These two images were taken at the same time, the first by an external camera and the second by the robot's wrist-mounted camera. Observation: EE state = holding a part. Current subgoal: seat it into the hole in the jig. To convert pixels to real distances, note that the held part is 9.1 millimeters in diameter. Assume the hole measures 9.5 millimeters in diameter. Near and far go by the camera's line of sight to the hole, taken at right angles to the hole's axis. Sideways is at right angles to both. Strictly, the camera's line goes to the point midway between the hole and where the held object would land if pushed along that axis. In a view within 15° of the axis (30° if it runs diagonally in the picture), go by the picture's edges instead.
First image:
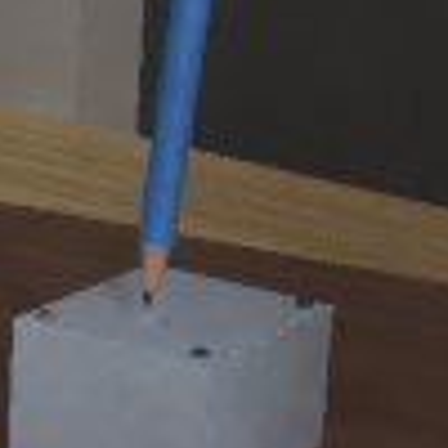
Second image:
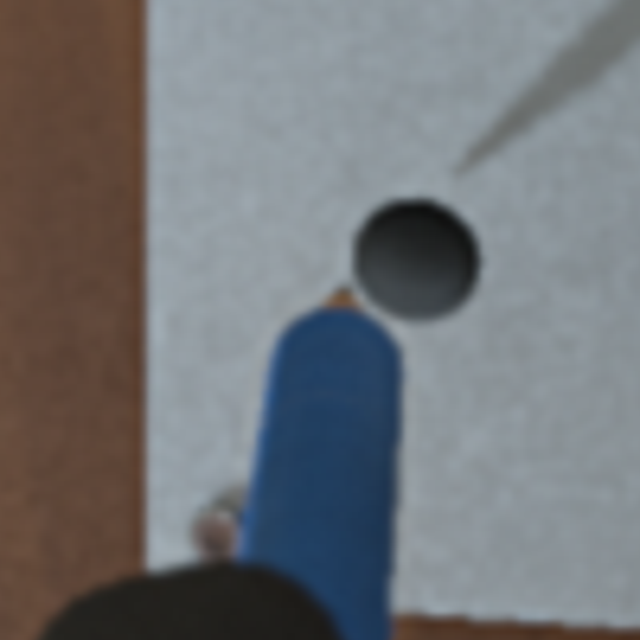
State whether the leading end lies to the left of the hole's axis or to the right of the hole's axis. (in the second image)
Left

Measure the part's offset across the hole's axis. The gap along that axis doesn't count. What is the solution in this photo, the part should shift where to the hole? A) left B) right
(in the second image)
B

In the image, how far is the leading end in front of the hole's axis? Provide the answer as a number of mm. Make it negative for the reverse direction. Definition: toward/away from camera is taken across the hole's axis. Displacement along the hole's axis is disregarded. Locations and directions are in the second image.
-2.6

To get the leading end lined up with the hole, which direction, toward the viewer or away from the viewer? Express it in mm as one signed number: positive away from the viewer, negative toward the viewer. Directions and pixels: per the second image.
-2.6
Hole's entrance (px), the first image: (151, 322)
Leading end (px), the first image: (146, 308)
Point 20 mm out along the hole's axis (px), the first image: (156, 243)
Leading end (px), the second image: (345, 291)
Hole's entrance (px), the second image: (416, 260)
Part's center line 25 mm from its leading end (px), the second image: (331, 418)
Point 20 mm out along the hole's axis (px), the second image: (380, 345)
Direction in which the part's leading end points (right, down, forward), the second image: [0.00, -0.35, 0.94]
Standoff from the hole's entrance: 4.9 mm
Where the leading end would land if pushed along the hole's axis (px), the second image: (354, 271)
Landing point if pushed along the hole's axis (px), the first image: (145, 327)

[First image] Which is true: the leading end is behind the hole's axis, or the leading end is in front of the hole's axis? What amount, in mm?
4.4 mm in front

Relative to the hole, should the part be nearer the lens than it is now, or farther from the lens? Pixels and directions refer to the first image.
Farther
